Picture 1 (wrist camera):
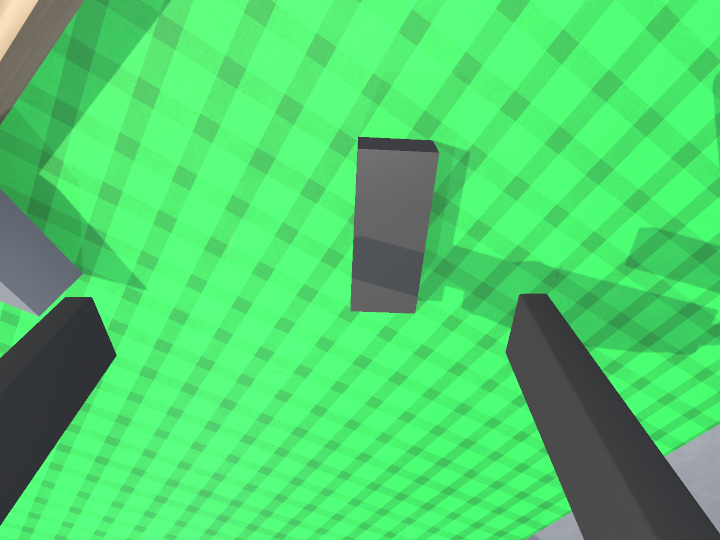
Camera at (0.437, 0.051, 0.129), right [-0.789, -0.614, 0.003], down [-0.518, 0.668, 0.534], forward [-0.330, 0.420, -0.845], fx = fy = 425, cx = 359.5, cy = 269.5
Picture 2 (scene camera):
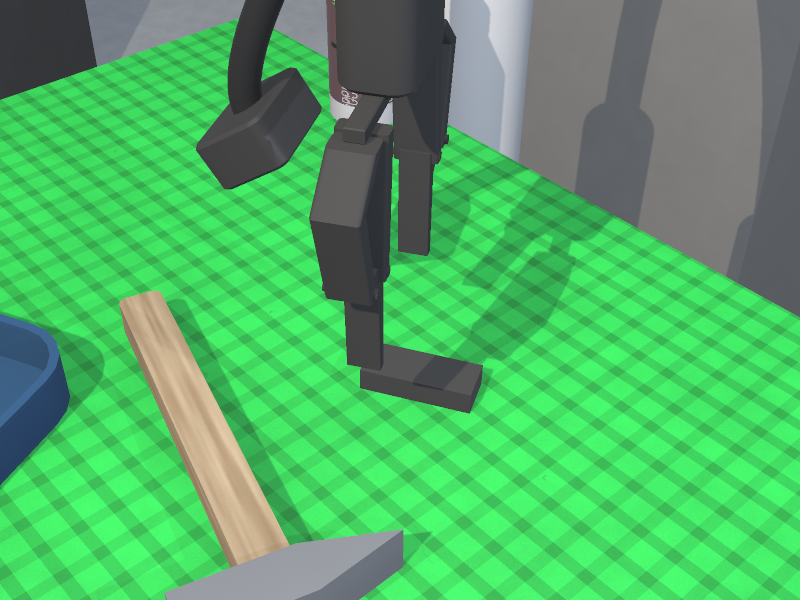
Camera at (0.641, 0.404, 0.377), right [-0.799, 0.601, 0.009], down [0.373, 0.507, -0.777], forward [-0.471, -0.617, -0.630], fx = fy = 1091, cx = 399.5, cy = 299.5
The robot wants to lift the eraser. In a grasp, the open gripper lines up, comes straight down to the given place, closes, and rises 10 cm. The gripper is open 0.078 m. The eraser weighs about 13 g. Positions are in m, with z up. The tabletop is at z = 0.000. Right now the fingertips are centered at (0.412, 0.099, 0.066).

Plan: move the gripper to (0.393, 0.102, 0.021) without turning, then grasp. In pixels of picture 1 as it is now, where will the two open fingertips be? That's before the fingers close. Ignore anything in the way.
(241, 268) and (500, 266)

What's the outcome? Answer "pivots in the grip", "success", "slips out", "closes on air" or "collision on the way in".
closes on air

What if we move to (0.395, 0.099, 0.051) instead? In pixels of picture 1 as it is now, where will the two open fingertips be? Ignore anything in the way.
(212, 321) and (542, 319)

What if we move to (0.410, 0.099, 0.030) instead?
(180, 244) and (475, 241)

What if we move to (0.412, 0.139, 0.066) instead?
(42, 434) and (378, 432)
